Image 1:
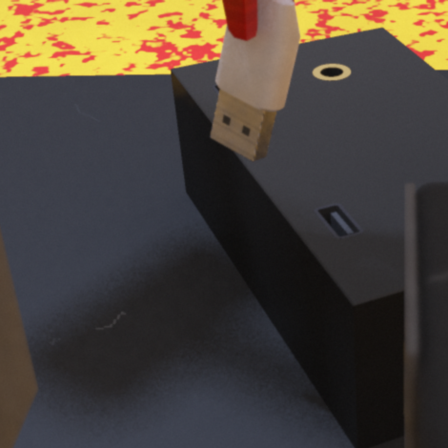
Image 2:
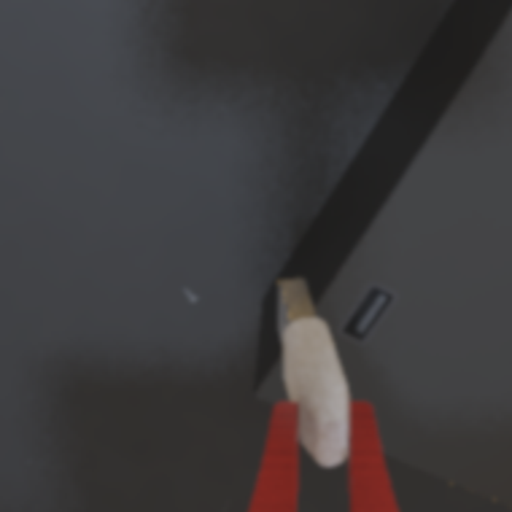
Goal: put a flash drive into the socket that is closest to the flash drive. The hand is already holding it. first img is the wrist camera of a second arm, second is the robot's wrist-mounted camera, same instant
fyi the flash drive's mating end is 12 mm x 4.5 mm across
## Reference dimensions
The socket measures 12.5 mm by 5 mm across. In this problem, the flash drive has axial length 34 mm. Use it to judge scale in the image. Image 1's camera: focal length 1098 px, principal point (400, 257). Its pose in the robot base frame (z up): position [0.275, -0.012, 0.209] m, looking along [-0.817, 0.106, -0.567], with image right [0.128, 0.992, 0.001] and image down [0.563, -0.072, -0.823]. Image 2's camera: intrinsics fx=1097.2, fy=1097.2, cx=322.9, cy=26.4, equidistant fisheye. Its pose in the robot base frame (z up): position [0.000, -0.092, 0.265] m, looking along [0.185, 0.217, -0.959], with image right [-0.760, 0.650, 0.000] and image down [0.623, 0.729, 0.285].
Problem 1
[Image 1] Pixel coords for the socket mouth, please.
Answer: (338, 220)

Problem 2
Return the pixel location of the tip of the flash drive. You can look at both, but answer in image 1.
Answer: (237, 147)

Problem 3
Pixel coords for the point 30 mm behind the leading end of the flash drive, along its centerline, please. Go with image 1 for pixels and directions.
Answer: (267, 12)

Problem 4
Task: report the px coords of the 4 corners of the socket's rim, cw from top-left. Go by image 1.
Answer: (316, 210), (337, 204), (360, 231), (339, 237)

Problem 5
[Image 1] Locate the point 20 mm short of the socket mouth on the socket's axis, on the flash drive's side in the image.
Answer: (335, 141)

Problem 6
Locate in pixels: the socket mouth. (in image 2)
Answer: (367, 314)

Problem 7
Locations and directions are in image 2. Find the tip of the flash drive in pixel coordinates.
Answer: (291, 304)

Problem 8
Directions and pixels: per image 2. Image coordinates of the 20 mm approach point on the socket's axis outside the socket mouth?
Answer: (371, 370)

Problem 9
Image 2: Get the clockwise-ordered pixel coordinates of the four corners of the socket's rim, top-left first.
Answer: (373, 285), (394, 296), (362, 341), (340, 331)

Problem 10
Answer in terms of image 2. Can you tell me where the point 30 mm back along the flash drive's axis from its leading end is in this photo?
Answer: (327, 427)

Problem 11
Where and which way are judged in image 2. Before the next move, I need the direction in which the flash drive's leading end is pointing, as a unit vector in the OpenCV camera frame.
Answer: [-0.21, -0.44, 0.87]

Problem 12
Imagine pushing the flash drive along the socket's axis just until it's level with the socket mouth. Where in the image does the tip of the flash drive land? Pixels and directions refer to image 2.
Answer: (294, 249)

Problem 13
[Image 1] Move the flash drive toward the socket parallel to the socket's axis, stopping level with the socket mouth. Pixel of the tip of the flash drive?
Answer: (245, 230)

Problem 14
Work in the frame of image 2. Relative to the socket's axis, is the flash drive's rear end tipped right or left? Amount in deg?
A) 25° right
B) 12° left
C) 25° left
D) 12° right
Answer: D

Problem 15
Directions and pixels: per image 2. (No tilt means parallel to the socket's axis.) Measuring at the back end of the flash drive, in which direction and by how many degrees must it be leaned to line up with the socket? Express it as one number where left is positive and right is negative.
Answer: +12°

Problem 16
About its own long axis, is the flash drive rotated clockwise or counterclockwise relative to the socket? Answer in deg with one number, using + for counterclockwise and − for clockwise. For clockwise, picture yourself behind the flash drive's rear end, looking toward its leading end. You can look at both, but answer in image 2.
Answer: +30

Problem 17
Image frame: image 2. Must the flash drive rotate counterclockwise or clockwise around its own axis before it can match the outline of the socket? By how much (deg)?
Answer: Clockwise, 30°

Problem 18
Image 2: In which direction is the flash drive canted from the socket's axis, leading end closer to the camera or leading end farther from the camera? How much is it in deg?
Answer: Closer, 11°

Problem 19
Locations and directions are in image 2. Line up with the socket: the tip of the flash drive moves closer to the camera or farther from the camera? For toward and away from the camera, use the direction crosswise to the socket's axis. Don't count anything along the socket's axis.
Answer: Farther

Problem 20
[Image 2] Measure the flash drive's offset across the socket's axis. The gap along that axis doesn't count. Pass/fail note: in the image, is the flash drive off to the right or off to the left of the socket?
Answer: Off to the left

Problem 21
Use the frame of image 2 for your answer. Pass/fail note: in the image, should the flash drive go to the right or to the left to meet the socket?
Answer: To the right

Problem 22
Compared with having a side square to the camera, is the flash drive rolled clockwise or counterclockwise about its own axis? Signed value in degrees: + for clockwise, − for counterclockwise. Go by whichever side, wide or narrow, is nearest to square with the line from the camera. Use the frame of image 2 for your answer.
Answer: +12

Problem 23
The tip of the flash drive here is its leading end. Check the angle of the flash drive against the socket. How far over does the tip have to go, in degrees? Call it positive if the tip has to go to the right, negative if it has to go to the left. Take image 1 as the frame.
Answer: +16°

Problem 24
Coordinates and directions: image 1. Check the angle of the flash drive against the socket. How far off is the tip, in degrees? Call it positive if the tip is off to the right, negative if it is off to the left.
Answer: -16°
